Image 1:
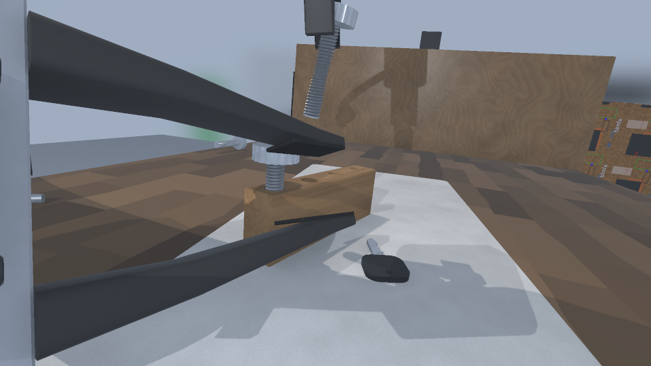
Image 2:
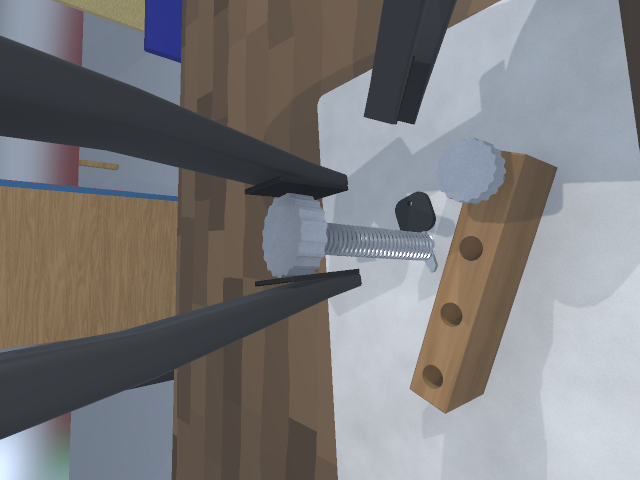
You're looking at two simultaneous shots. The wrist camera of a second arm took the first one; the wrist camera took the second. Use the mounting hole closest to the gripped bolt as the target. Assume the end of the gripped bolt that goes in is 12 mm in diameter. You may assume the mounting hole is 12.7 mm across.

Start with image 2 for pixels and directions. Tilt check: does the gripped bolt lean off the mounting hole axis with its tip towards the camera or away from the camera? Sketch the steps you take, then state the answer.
If it were straight, the gripped bolt would be seen about 33° from end-on
It's seen about 43° from end-on
Its tail end leans 43 - 33 = 10° away from the camera, so its tip points towards the camera
=> Towards
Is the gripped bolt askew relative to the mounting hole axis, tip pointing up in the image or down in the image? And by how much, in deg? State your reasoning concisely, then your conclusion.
Tip at [425, 247]
50 mm back along its center line: [328, 239]
If it were straight, that would be at [343, 245]
The difference has a component of 6.9 px up in the image
At about 2.84 px/mm, that's 6.9 / 2.84 = 2.4 mm
Its tail end leans asin(2.4 / 50) = 3° that way, so its tip points down in the image
=> 3 degrees down
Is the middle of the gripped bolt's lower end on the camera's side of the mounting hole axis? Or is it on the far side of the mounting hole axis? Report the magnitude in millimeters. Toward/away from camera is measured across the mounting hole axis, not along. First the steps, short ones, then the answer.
Image 2: tip at [425, 247], mounting hole at [470, 248]
Image 1: tip at [311, 116], mounting hole at [309, 180]
Let g be the gap along the axis, d the offset away from image 2's camera, and s the offset downward in image 2
s ≈ -0.4 mm
In image 2 it looks 18.3 mm out along the axis: 0.45 g + 0.89 d = 18.3
In image 1 it looks 44.0 mm out along the axis: 0.97 g - 0.08 d + 0.22 s = 44.0
Solving: g = 45.3 mm, d = -2.3 mm
=> 2.3 mm to the camera's side
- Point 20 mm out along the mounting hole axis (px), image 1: [311, 152]
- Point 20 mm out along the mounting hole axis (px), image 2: [450, 248]
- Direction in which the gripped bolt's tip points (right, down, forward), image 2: [0.84, 0.08, 0.54]
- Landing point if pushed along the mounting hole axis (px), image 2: [475, 247]
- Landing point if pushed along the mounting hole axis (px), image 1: [306, 179]
